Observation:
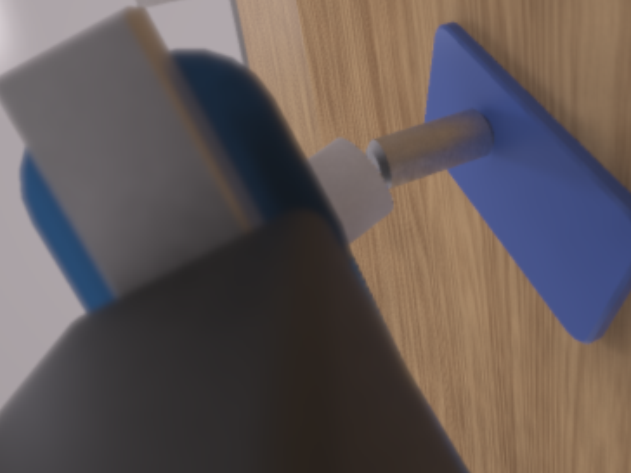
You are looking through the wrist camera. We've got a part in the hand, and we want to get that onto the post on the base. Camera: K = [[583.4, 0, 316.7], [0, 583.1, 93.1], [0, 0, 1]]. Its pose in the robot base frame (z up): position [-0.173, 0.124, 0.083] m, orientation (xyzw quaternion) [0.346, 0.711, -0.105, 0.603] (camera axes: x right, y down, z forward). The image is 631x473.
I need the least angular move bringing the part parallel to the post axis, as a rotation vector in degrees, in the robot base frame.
[16, -6, 0]

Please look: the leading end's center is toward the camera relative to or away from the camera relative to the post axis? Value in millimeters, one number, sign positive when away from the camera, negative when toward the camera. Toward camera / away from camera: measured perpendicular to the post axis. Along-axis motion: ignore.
-6.4

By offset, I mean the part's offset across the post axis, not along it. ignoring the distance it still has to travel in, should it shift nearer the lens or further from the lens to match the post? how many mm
further from the lens, 6.4 mm

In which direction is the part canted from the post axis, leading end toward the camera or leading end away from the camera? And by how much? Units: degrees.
away, 2 deg

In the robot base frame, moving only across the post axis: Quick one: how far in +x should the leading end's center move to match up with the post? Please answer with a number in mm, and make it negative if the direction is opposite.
5.2

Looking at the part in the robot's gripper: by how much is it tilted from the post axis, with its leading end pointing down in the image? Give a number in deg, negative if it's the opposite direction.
-17

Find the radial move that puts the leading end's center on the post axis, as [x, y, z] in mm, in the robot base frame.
[5.2, -3.9, 0.0]

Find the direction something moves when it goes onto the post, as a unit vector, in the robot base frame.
[0.00, 0.00, -1.00]

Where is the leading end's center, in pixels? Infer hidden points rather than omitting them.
(363, 174)

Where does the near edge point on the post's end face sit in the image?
(378, 164)

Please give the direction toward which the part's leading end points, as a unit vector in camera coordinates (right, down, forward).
[0.79, -0.53, 0.31]

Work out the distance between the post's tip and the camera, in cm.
15.0 cm

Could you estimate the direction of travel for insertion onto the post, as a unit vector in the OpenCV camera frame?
[0.93, -0.27, 0.25]

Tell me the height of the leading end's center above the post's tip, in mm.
4.8 mm

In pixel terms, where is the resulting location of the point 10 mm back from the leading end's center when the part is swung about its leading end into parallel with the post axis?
(325, 187)

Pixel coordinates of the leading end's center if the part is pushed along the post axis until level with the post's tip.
(382, 168)
